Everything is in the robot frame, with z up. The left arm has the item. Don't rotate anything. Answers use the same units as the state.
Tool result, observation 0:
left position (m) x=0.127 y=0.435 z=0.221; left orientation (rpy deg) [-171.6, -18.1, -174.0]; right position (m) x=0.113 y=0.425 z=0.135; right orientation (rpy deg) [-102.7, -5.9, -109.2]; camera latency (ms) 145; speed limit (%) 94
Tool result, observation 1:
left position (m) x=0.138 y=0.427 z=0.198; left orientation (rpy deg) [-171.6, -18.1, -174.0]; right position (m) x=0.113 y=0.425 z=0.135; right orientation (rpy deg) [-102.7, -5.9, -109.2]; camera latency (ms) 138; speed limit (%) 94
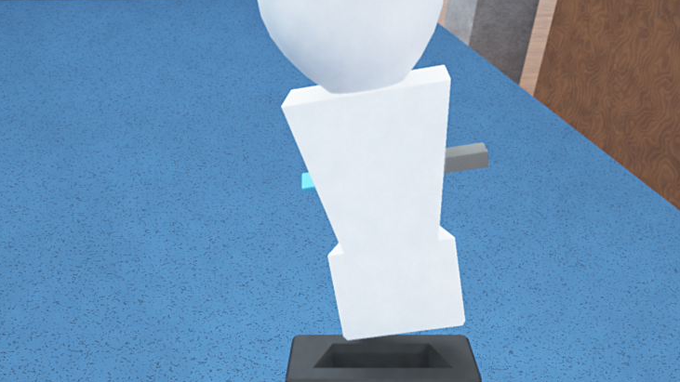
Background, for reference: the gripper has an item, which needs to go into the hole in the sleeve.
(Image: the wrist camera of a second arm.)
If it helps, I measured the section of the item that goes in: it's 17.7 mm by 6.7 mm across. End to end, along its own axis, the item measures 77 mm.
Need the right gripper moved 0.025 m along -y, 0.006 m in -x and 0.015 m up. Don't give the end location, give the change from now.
x=-0.006 y=-0.025 z=0.015
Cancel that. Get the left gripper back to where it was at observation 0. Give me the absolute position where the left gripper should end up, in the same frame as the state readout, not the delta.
x=0.127 y=0.435 z=0.221
